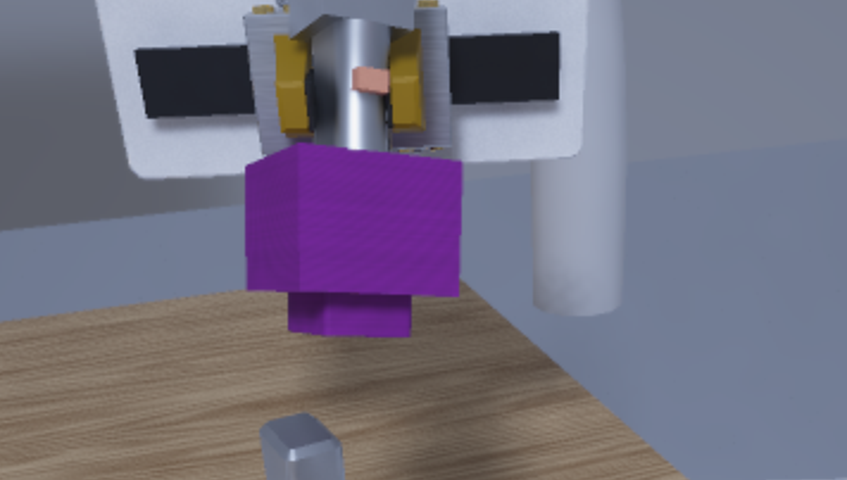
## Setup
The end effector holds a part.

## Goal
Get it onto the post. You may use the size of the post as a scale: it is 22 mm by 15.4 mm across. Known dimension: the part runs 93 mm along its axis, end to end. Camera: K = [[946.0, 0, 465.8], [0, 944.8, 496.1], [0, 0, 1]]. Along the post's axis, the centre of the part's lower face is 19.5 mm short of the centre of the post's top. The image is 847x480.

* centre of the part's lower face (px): (347, 334)
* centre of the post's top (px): (298, 429)
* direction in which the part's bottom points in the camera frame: [-0.03, 0.98, 0.20]
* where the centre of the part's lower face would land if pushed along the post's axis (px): (354, 405)
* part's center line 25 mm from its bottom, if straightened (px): (338, 234)
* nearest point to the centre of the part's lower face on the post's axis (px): (288, 356)

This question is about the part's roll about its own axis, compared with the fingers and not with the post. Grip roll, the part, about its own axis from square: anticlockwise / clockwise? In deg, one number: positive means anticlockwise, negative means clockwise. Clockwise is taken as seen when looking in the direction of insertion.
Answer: +24

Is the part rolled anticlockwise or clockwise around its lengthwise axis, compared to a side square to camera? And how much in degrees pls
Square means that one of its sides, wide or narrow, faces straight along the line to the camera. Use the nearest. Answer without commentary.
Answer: anticlockwise, 21°

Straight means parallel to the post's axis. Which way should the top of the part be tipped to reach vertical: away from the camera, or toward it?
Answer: toward

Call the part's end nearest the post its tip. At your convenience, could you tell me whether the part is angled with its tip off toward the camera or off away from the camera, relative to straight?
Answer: Toward

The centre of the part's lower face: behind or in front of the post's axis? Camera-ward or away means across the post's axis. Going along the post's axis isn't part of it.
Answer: behind

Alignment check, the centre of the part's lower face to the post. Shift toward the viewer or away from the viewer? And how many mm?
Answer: toward, 11.3 mm

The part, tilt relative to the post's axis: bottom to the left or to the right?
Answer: left

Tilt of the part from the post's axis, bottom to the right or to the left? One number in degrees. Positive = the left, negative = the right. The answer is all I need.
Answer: +7
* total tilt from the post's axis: 20°
